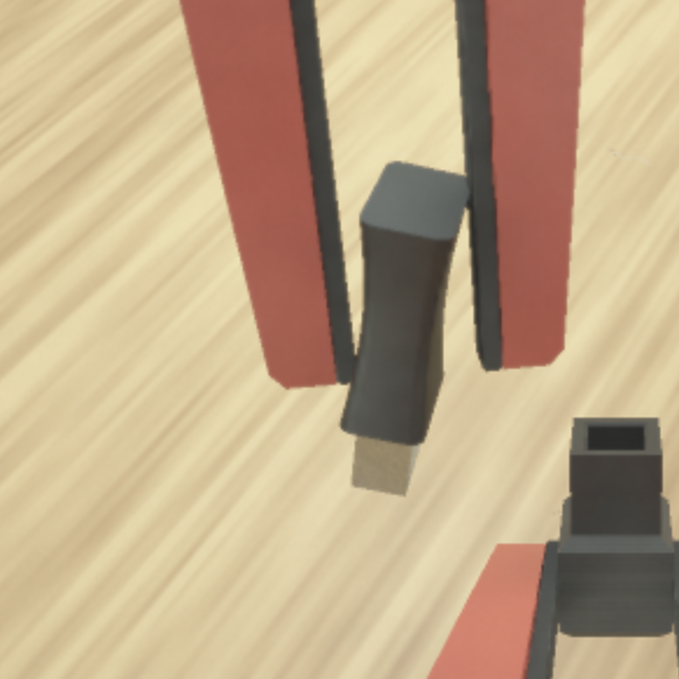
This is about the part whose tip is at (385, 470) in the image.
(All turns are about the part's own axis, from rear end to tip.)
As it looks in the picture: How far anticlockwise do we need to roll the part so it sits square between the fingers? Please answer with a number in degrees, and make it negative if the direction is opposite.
15.3
